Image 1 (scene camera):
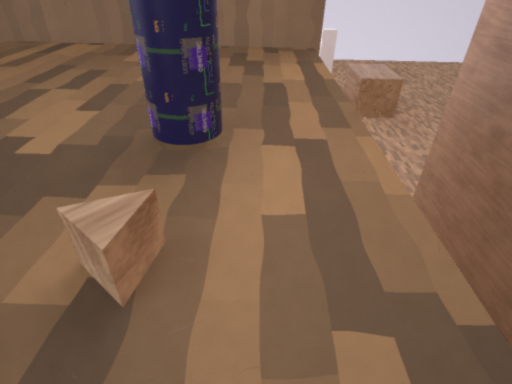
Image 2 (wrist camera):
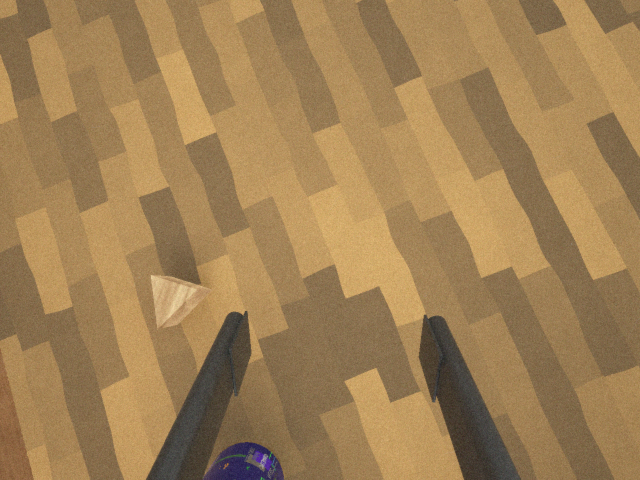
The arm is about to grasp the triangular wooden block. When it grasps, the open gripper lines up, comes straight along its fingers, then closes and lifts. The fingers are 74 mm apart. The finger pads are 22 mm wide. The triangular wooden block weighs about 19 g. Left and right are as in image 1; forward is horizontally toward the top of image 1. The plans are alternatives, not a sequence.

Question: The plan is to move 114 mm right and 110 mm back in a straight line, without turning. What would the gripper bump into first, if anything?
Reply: Nothing

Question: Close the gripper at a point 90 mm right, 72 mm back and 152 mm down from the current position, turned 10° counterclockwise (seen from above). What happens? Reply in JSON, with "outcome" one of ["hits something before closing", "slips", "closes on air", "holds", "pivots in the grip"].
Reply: {"outcome": "hits something before closing"}

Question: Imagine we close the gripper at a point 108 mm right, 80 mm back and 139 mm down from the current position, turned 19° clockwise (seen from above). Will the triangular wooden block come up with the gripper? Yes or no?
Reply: Yes

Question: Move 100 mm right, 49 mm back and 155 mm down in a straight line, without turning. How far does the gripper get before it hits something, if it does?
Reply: About 164 mm

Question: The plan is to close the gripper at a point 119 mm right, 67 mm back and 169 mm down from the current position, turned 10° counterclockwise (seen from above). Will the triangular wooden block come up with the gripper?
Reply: Yes

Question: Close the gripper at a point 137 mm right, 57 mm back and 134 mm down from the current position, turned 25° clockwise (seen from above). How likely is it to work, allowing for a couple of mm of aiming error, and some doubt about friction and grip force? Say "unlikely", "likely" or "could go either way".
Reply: unlikely

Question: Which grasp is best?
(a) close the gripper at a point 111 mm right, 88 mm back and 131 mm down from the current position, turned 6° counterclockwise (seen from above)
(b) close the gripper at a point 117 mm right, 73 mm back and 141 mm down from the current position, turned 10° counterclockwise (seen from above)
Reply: (b)

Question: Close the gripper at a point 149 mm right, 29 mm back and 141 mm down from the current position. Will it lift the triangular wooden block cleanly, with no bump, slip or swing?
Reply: No.
